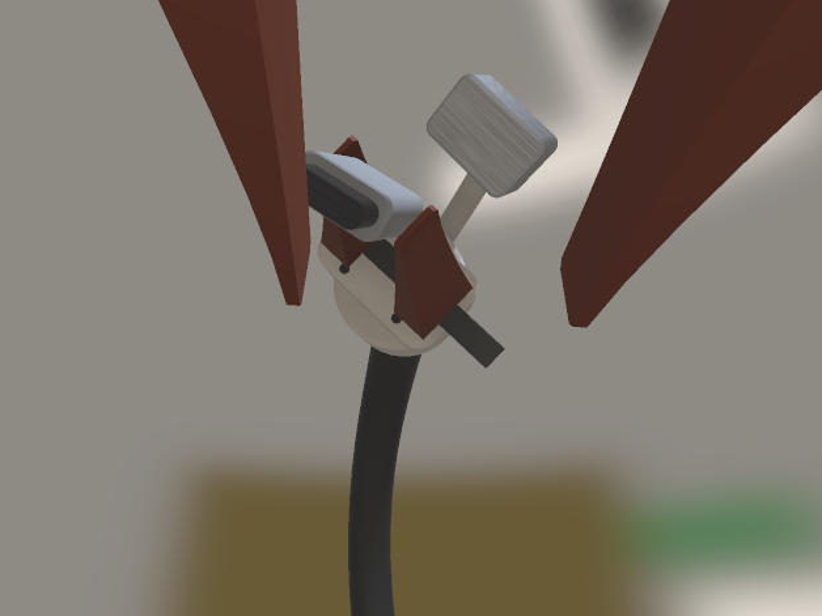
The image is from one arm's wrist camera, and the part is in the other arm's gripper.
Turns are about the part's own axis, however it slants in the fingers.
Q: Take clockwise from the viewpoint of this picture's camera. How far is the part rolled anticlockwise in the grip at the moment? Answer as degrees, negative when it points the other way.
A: 9.6
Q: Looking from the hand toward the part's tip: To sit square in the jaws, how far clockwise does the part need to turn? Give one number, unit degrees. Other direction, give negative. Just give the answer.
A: -9.6
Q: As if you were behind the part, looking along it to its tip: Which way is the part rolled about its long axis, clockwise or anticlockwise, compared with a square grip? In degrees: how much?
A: clockwise, 9.6 deg
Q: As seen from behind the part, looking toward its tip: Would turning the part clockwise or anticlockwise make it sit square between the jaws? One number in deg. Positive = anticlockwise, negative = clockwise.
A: 9.6
